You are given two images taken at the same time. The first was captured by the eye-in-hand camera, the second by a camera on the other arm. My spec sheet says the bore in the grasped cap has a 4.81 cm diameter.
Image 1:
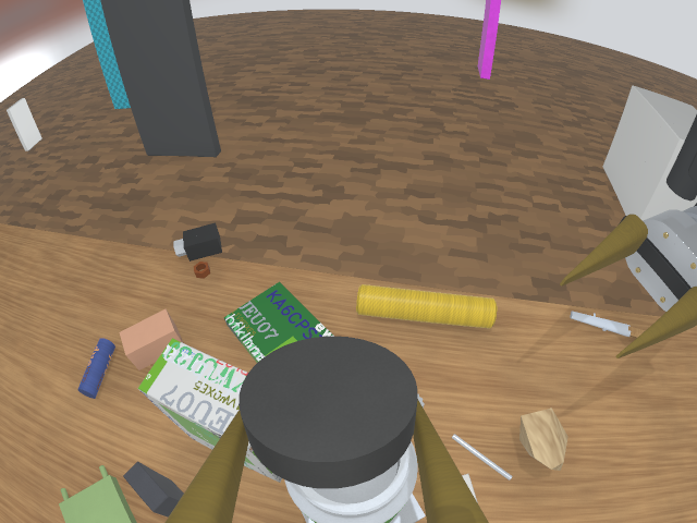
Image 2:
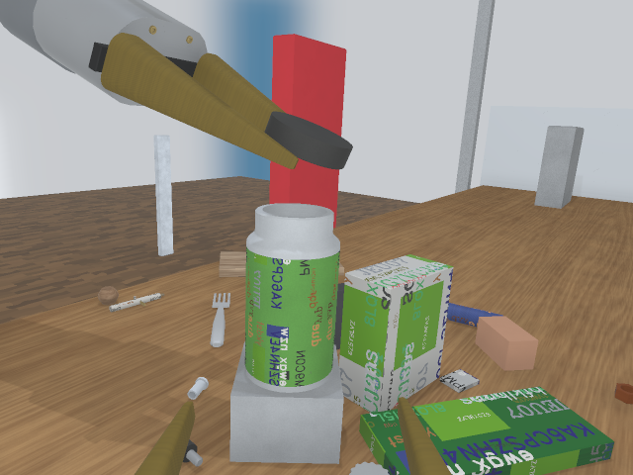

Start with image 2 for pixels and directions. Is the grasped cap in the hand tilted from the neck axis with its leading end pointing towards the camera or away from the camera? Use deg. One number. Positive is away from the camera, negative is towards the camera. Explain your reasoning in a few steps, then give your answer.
If it were straight, the grasped cap would be seen about 86° from end-on
It's seen about 78° from end-on
Its back end leans 86 - 78 = 8° towards the camera, so its leading end points away from the camera
Answer: 8
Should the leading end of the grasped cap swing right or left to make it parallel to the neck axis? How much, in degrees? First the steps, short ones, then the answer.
Leading end at [304, 150]
10 mm back along its center line: [310, 134]
If it were straight, that would be at [305, 133]
The difference has a component of 5.7 px right
At about 1.71 px/mm, that's 5.7 / 1.71 = 3.3 mm
Its back end leans asin(3.3 / 10) = 19° that way, so its leading end points left
Answer: 19 deg right
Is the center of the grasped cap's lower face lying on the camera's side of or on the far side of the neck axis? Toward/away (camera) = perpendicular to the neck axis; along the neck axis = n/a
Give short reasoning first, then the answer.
Image 2: leading end at [304, 150], neck at [294, 209]
Image 1: leading end at [330, 419], neck at [349, 454]
Let g be the gap along the axis, d the offset away from image 2's camera, and s the offset to the right in image 2
s ≈ 4.3 mm
In image 2 it looks 35.5 mm out along the axis: 0.98 g + 0.19 d = 35.5
In image 1 it looks -5.0 mm across the axis (right is positive): -0.93 d - 0.37 s = -5.0
Solving: g = 35.5 mm, d = 3.7 mm
Answer: far side
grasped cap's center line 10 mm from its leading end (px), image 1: [328, 396]
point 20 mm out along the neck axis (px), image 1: [348, 440]
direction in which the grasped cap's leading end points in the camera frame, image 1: [0.03, 0.90, 0.44]
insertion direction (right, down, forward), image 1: [0.02, 0.67, 0.74]
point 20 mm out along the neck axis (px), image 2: [296, 176]
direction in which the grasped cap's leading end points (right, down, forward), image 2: [-0.38, 0.85, 0.36]
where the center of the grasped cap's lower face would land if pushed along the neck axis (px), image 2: [302, 209]
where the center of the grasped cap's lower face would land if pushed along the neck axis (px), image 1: [336, 449]
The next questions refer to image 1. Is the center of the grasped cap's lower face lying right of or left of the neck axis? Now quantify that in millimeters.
4.8 mm left
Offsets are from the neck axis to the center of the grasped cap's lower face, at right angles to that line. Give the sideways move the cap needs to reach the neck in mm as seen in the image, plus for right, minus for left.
+4.8 mm
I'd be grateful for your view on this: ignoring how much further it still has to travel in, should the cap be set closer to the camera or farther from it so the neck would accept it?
closer
